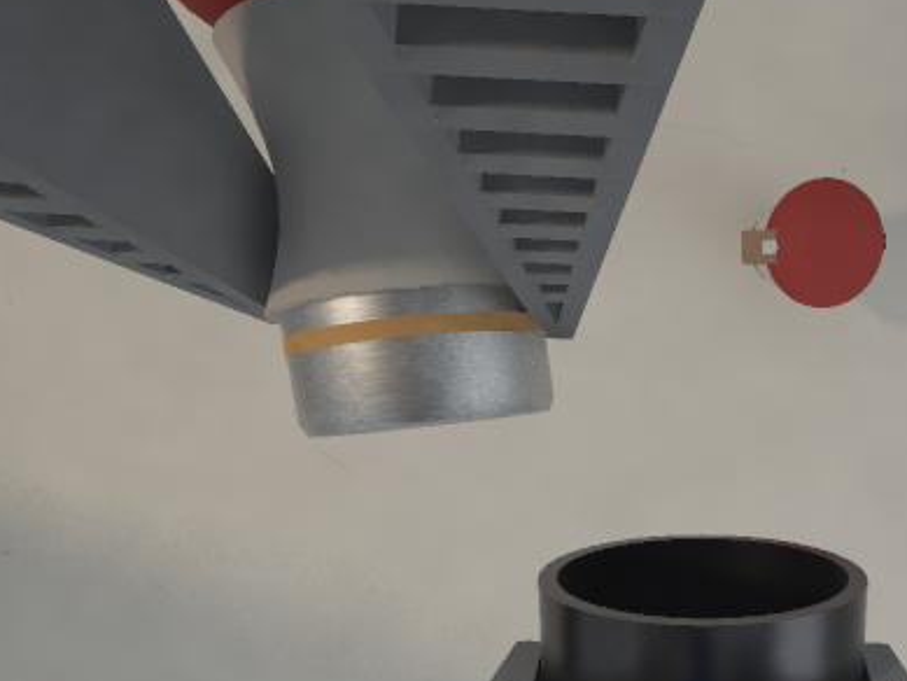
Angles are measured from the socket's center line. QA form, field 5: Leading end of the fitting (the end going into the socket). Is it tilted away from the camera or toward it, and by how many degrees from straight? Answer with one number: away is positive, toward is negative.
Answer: -8°
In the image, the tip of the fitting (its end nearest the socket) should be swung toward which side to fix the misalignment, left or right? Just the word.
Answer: left
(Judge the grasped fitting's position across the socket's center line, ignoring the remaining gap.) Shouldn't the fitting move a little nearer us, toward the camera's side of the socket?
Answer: Yes
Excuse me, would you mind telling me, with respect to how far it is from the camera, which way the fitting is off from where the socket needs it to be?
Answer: Too far from the camera
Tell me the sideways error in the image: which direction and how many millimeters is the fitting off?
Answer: Left, 29.5 mm
